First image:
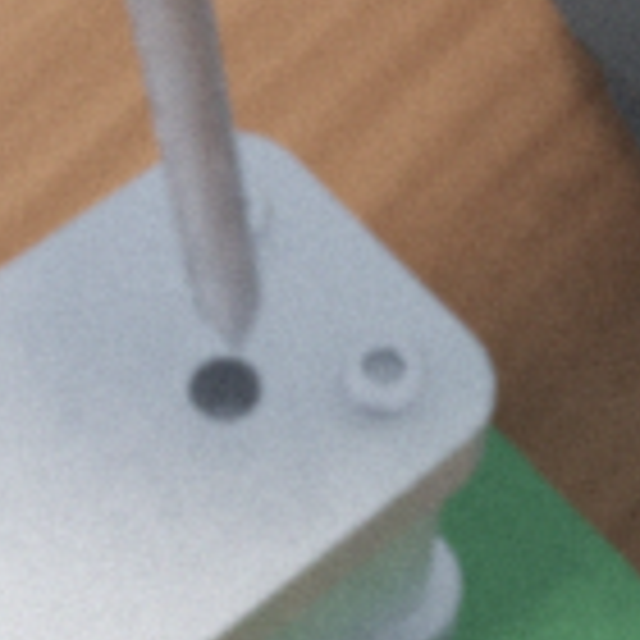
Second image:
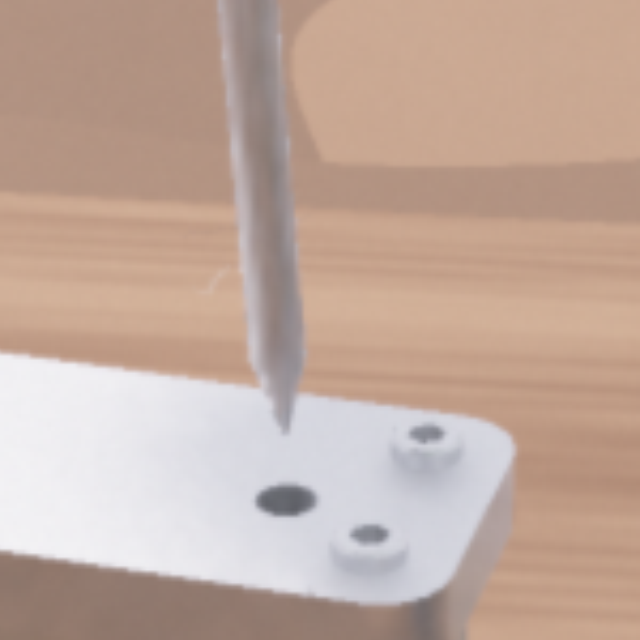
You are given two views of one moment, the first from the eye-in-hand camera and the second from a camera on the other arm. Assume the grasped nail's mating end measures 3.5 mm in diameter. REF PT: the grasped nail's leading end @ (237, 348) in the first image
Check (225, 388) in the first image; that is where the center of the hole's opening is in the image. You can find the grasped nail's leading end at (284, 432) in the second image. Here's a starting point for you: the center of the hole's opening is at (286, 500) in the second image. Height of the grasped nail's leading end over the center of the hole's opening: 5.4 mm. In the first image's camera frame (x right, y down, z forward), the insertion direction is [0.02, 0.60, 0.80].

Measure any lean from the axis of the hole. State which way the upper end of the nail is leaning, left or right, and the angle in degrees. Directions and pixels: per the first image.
Left, 4.4 degrees
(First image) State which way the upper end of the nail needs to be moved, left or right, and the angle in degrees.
Right, 4.4 degrees
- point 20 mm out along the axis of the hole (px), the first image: (216, 185)
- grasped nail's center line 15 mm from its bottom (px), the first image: (208, 196)
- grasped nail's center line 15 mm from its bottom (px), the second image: (265, 208)
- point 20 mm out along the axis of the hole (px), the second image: (280, 212)
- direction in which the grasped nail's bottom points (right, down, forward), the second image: [0.04, 0.89, 0.45]
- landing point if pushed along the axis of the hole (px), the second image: (286, 507)
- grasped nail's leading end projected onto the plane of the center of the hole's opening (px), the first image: (239, 397)
